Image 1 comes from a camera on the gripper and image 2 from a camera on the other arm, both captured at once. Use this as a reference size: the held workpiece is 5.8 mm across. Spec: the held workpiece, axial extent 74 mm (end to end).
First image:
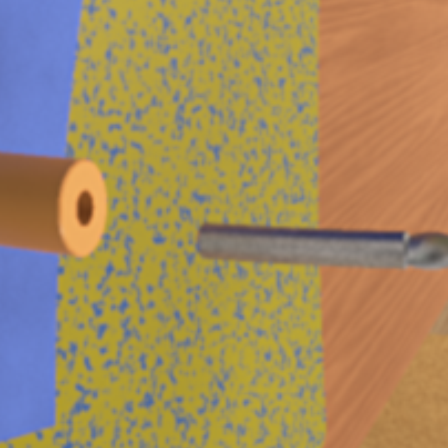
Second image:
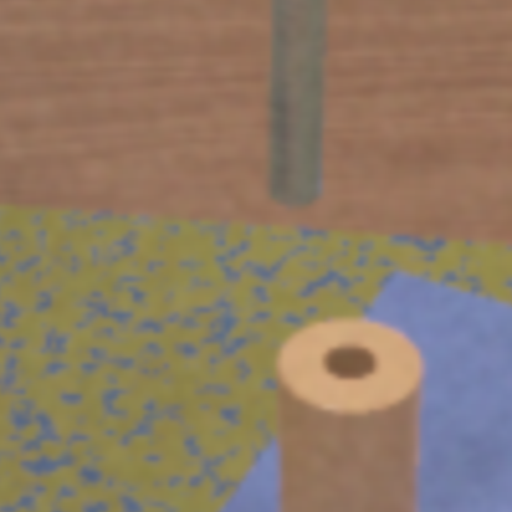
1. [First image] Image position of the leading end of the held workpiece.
(201, 240)
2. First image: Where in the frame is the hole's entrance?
(85, 208)
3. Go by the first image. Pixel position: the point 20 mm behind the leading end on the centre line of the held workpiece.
(324, 247)
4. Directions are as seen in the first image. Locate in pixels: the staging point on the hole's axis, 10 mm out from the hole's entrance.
(135, 213)
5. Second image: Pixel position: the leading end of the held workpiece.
(294, 194)
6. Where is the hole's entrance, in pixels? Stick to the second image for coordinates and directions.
(350, 362)
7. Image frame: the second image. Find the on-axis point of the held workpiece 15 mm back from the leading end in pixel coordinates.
(297, 80)
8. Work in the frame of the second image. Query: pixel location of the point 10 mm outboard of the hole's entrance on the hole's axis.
(351, 295)
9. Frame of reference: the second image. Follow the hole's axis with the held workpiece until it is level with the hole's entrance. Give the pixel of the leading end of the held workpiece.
(295, 365)
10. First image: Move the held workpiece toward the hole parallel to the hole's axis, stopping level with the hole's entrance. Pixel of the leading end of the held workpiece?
(68, 226)
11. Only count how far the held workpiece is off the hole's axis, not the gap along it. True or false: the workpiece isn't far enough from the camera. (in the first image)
True
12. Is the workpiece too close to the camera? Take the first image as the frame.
Yes.
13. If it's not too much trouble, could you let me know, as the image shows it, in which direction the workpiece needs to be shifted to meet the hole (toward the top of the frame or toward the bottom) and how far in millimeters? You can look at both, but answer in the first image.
Toward the top of the frame, 3 mm
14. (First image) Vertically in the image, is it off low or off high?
Low
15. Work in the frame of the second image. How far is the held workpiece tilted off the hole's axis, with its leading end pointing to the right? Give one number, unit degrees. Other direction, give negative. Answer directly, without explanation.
-1
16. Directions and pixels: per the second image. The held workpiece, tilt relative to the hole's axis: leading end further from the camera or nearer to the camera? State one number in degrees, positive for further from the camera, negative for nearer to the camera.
0
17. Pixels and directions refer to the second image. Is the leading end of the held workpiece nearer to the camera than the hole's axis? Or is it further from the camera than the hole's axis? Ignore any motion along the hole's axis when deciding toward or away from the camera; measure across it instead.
nearer
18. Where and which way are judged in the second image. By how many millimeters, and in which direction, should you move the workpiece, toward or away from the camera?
1 mm away from the camera
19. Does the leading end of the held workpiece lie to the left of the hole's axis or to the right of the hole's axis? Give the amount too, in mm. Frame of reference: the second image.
6 mm left
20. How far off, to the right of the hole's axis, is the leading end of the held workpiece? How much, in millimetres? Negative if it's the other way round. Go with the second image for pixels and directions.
-6
